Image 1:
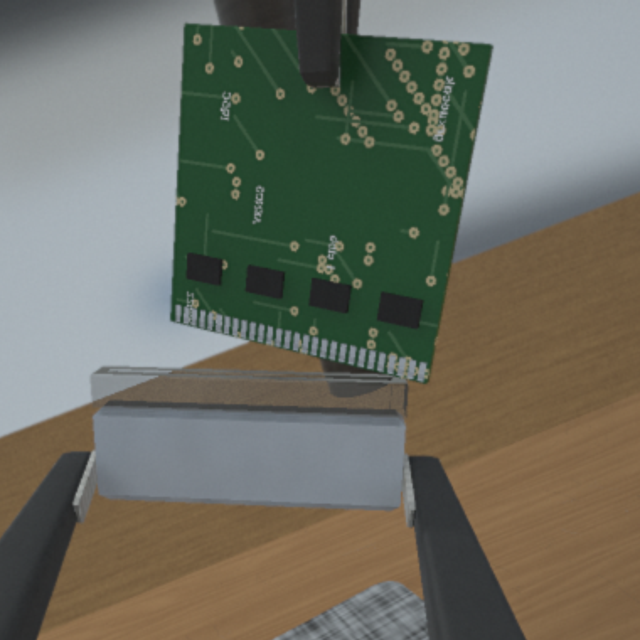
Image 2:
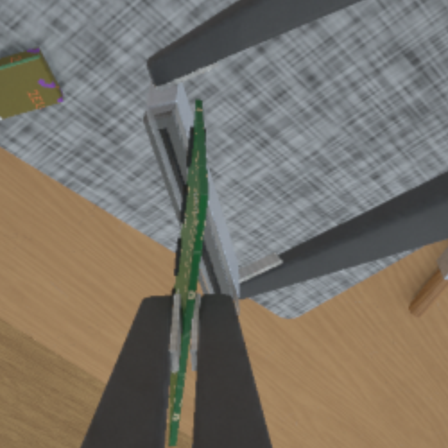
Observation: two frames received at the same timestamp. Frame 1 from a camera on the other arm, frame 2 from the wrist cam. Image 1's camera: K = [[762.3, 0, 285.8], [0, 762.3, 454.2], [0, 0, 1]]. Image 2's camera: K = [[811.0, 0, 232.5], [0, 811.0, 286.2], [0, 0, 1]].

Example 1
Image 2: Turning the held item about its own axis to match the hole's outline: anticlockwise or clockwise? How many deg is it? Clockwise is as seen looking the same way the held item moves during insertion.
22 degrees anticlockwise
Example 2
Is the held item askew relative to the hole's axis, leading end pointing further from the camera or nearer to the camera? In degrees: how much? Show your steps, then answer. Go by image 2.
If it were straight, the held item would be seen about 31° from end-on
It's seen about 24° from end-on
Its rear end leans 31 - 24 = 7° nearer to the camera, so its leading end points further from the camera
Answer: 7 degrees further
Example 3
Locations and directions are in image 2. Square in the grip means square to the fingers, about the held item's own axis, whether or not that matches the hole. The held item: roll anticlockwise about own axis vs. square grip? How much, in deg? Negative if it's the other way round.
-10
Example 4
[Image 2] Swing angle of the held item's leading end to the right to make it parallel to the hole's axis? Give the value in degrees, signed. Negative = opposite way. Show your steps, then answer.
Leading end at (185, 210)
50 mm back along its center line: (186, 314)
If it were straight, that would be at (176, 338)
The difference has a component of 8.9 px to the right
At about 5.02 px/mm, that's 8.9 / 5.02 = 1.8 mm
Its rear end leans asin(1.8 / 50) = 2° that way, so its leading end points to the left
Answer: +2
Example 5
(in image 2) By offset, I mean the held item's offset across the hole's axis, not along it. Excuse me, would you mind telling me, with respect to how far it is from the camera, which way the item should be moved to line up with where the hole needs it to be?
Farther from the camera
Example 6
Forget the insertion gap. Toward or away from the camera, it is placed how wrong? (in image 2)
Too much toward the camera
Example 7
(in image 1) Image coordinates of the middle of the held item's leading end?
(290, 350)
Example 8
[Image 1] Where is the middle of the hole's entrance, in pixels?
(249, 374)
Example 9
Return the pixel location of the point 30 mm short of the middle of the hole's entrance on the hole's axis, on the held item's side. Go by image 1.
(249, 220)
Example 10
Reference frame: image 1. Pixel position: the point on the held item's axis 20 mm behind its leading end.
(302, 248)
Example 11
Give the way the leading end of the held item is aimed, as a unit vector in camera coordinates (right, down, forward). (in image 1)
[-0.11, 0.91, 0.40]
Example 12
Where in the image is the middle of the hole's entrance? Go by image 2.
(195, 227)
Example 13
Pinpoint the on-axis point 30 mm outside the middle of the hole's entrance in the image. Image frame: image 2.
(191, 295)
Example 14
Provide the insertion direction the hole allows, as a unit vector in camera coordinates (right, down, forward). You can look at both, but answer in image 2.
[-0.01, -0.59, 0.81]
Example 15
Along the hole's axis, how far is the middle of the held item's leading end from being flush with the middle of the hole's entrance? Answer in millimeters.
5.2 mm
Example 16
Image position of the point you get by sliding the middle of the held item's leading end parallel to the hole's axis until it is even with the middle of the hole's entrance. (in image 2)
(186, 200)
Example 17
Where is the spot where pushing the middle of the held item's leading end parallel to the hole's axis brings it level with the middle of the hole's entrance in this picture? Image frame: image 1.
(290, 375)
